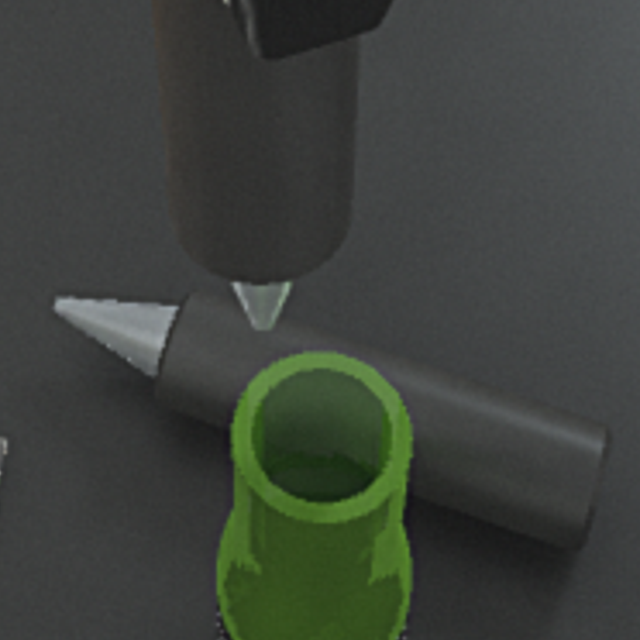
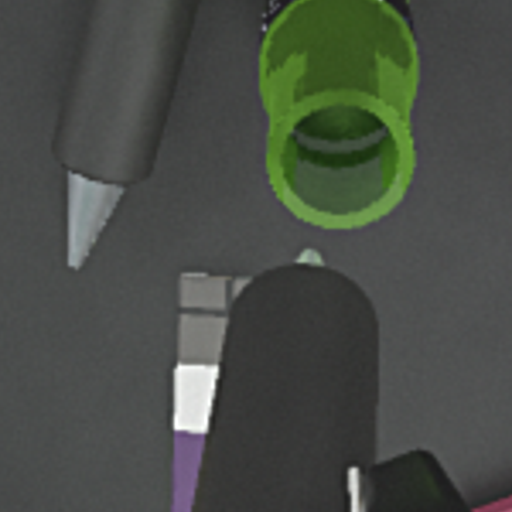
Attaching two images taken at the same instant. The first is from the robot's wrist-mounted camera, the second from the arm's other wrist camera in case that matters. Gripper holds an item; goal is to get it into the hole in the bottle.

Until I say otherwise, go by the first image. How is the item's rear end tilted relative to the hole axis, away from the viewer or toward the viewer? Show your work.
Tip at [263, 321]
30 mm back along its center line: [259, 131]
If it were straight, that would be at [264, 141]
The difference has a component of 10.5 px away from the viewer
At about 9.62 px/mm, that's 10.5 / 9.62 = 1.1 mm
Its rear end leans asin(1.1 / 30) = 2° that way, so its tip points toward the viewer
Answer: away
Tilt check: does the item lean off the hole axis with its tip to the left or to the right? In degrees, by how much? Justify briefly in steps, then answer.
Tip at [263, 321]
30 mm back along its center line: [259, 131]
If it were straight, that would be at [264, 141]
The difference has a component of 5.0 px to the left
At about 11.63 px/mm, that's 5.0 / 11.63 = 0.4 mm
Its rear end leans asin(0.4 / 30) = 1° that way, so its tip points to the right
Answer: 1 degree right
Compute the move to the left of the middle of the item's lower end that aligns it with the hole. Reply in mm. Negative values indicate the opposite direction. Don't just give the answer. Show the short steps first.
Tip at [263, 321], hole at [322, 434]
Gap along the axis ≈ 15.6 mm
Pushed straight in, it lands at [262, 397]
Its miss has a component of 60.5 px to the left
Scale that way ≈ 9.64 px/mm
Offset = 60.5 / 9.64 = 6.3 mm
Answer: -6.3
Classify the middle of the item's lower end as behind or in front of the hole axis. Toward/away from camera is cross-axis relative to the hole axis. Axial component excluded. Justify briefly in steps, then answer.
The first image: tip at [263, 321], hole at [322, 434]
The second image: tip at [310, 257], hole at [340, 160]
Let g be the gap along the axis, d the offset away from the first image's camera, and s the offset to the right in the first image
s ≈ -6.3 mm
In the first image it looks 10.0 mm out along the axis: 0.44 g + 0.9 d + 0.03 s = 10.0
In the second image it looks -3.9 mm across the axis (right is positive): -1.0 d + 0.03 s = -3.9
Solving: g = 15.6 mm, d = 3.7 mm
Answer: behind
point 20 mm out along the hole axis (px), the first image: [327, 335]
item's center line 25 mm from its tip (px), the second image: [299, 357]
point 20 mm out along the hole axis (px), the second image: [341, 223]
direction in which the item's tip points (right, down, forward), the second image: [0.10, -0.50, 0.86]
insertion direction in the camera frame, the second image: [0.06, -0.49, 0.87]
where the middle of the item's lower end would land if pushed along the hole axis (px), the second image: [310, 207]
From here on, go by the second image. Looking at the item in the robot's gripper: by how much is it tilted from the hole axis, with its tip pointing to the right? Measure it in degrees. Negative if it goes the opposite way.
2
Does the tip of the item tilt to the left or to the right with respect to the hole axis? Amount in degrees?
2 degrees right
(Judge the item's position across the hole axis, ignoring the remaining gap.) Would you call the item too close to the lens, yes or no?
No
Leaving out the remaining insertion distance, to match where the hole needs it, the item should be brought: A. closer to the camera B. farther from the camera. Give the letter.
A
